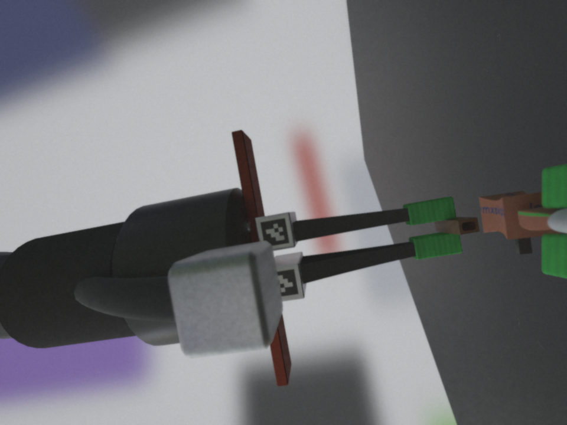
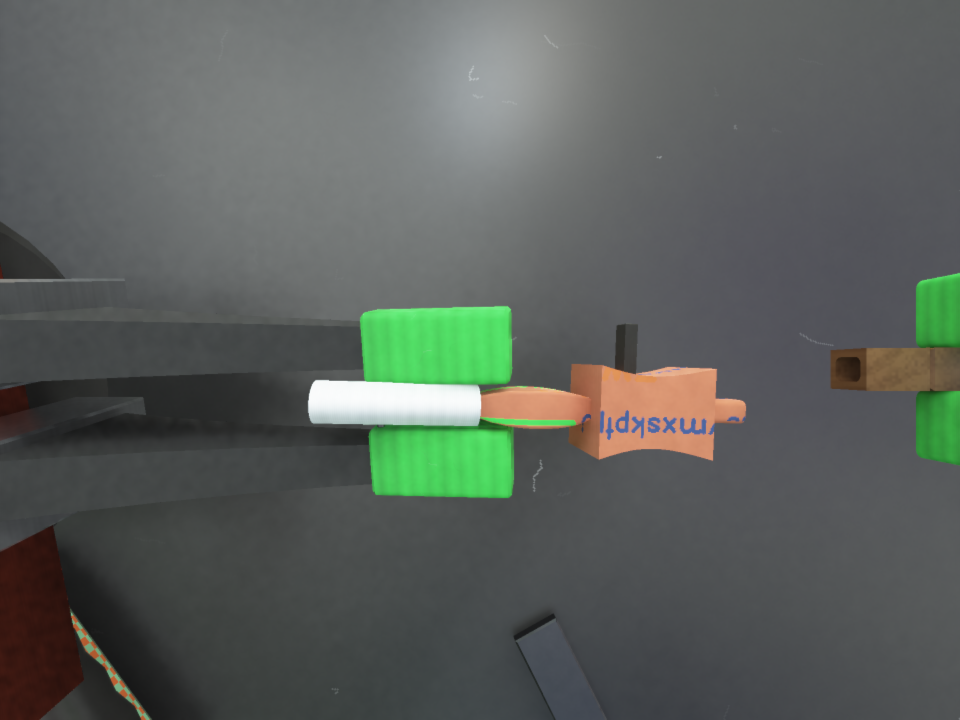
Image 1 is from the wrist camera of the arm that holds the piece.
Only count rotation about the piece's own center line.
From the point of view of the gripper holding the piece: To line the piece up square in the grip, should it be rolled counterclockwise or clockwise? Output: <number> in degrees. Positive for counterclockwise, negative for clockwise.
-9
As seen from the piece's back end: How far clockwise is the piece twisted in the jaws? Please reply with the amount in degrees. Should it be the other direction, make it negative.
-9
